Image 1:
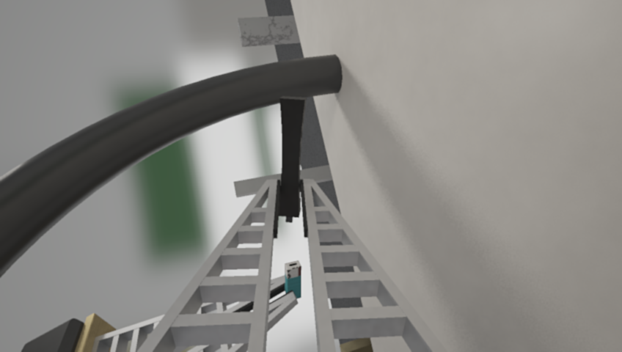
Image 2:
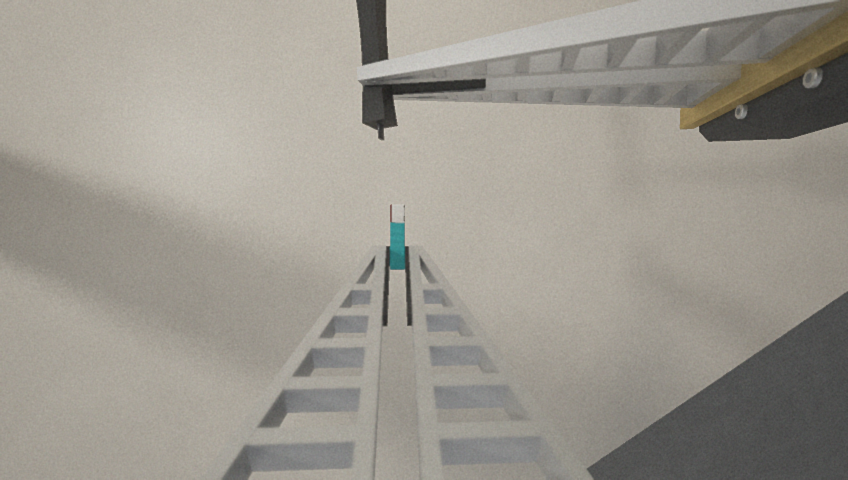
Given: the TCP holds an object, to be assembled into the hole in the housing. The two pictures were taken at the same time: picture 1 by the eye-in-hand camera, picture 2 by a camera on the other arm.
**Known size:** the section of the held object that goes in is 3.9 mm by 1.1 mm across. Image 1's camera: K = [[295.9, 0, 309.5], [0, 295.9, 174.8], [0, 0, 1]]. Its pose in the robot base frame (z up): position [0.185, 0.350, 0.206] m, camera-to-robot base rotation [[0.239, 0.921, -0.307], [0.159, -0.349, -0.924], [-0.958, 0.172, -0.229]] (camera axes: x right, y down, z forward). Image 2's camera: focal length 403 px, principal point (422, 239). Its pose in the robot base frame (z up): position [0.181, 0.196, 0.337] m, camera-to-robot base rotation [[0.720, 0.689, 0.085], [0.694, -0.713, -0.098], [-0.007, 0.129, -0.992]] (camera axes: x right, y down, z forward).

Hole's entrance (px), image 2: (397, 204)
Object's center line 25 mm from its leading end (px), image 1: (290, 177)
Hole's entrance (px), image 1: (293, 264)

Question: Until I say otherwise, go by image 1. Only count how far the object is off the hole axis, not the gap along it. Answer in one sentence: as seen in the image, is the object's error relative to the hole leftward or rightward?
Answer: Its error is leftward.

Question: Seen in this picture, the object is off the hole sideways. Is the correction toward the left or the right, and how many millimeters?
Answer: Toward the right, 1.9 mm
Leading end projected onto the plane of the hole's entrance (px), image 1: (289, 257)

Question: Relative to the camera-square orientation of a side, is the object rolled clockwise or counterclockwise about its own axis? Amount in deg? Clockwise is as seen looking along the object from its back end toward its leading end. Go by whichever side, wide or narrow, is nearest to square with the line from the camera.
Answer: Hard to tell from this view: probably between 15° clockwise and 32° counterclockwise. A closer look or another angle would help.
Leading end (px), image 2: (381, 139)

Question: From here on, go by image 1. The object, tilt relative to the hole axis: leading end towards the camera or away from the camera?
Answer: Towards

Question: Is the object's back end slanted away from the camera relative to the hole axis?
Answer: Yes
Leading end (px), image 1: (289, 222)

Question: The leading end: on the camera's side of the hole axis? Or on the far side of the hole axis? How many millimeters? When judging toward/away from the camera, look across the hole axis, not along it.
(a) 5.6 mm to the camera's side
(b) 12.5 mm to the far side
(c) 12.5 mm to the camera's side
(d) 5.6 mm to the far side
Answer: d

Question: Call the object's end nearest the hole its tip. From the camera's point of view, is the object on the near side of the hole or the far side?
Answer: The far side.
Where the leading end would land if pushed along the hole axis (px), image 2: (381, 204)

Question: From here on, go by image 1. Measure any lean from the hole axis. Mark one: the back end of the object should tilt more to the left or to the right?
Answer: left
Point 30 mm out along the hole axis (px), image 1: (292, 218)

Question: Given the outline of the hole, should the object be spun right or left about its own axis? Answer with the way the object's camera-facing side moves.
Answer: Right
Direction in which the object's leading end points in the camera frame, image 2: [0.07, 1.00, -0.01]

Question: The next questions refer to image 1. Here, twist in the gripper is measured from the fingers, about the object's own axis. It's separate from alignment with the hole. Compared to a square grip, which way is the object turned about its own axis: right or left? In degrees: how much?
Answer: Hard to tell from this view: probably between 22° left and 11° right. I'd look again from closer, or from another side.

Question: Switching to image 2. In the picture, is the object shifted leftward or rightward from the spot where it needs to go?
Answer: It's shifted leftward.
